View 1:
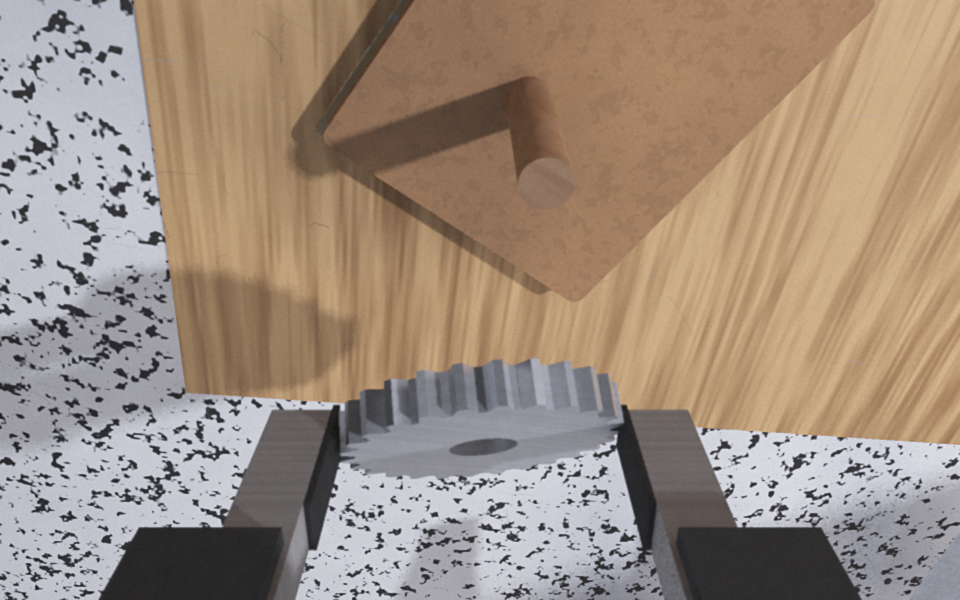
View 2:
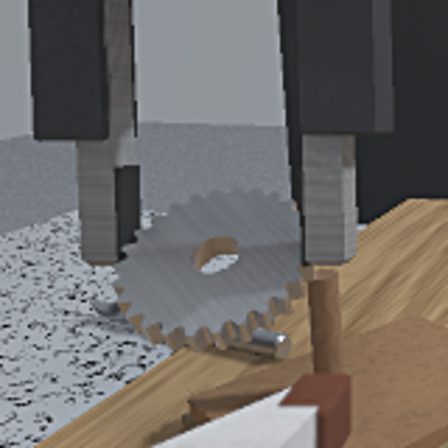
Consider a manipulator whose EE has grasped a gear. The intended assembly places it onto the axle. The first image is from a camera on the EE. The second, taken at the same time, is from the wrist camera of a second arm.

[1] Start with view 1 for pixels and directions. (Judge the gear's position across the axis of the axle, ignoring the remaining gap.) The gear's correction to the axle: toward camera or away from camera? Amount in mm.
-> Toward camera, 39.9 mm.
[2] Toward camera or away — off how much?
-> 39.9 mm away from the camera.
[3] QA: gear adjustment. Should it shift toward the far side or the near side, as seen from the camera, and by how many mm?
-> Near side, 39.9 mm
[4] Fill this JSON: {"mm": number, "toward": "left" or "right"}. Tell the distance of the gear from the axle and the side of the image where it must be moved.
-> {"mm": 17.4, "toward": "right"}
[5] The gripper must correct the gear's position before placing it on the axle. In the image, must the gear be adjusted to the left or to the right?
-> To the right
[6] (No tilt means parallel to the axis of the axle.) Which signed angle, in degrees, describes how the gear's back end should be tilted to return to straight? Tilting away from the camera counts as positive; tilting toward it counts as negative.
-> -31°
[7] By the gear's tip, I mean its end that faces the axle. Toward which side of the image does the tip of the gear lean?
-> Left
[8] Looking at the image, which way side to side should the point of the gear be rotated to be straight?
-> Right
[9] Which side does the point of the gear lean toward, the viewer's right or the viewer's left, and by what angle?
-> The viewer's left, 2°
